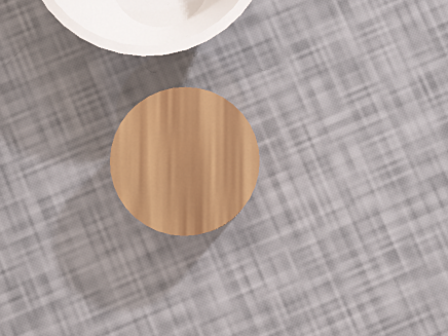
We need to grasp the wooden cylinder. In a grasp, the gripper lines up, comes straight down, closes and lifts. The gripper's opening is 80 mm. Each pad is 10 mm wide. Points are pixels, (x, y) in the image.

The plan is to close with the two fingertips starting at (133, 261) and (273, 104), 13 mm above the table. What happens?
It's held firmly, and lifts cleanly.
